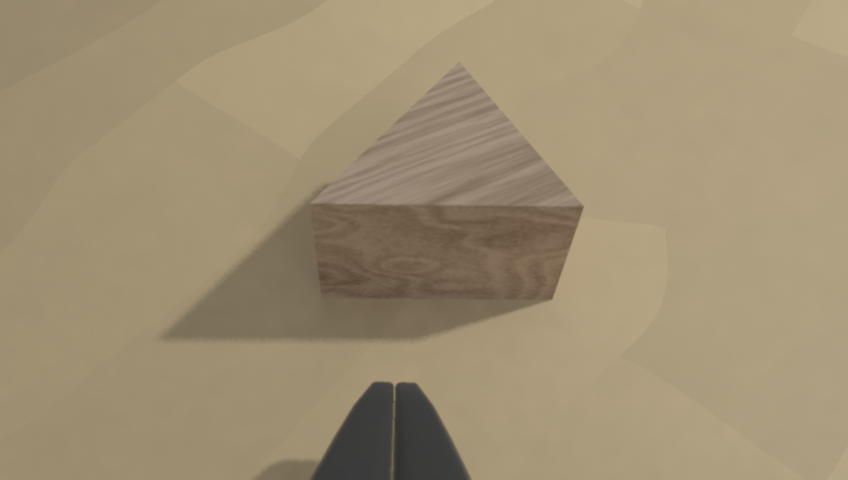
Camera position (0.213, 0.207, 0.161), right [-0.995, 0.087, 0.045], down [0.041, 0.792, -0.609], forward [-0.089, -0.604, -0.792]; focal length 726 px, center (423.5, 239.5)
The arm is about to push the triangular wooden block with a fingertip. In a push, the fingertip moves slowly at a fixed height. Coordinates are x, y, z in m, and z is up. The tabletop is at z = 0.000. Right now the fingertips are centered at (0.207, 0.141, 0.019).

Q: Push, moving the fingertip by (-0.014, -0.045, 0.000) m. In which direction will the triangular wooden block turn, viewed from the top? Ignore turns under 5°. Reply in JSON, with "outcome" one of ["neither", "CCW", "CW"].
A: {"outcome": "neither"}
